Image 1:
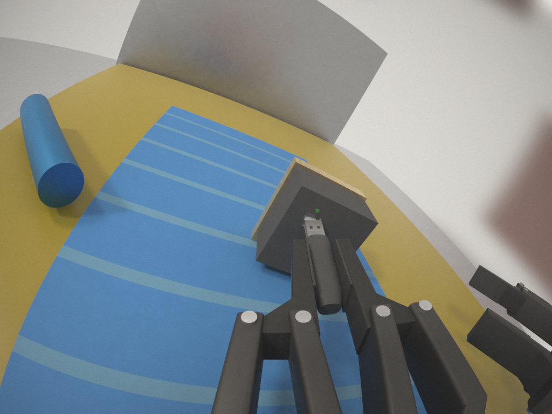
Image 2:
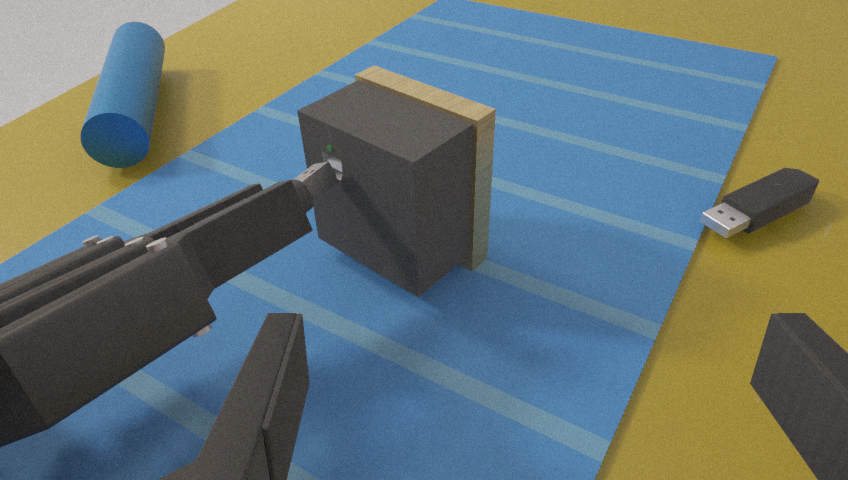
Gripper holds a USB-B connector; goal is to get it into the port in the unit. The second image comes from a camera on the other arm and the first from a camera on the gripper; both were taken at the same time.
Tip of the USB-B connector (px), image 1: (312, 225)
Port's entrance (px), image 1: (310, 221)
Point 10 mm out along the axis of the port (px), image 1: (313, 232)
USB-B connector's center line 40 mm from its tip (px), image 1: (326, 291)
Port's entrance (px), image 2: (332, 166)
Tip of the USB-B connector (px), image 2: (327, 172)
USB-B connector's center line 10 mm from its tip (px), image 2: (304, 189)
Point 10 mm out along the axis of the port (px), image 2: (308, 180)
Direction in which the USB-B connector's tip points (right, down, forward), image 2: [0.60, -0.58, 0.55]
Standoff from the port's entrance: 3.1 mm
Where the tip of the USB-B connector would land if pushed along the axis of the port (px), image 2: (334, 168)
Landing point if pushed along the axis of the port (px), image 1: (311, 222)
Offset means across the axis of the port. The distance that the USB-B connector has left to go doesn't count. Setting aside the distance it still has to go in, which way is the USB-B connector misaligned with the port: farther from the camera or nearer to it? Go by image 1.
Farther
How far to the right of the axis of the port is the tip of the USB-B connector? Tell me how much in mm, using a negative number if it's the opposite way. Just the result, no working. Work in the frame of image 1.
0.4
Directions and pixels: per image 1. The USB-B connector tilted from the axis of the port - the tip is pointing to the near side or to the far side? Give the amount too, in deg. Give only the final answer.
Near side, 6 degrees
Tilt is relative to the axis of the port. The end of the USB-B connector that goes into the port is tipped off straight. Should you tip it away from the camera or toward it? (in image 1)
away
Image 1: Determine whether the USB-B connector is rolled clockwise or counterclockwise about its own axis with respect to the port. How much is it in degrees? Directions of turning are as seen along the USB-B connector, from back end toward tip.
Counterclockwise, 27 degrees
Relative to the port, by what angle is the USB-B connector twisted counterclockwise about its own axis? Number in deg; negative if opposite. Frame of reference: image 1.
27
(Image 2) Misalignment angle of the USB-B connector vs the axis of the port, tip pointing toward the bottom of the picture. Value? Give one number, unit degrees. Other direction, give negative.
-6
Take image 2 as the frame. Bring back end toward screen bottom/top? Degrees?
Toward screen top, 6°
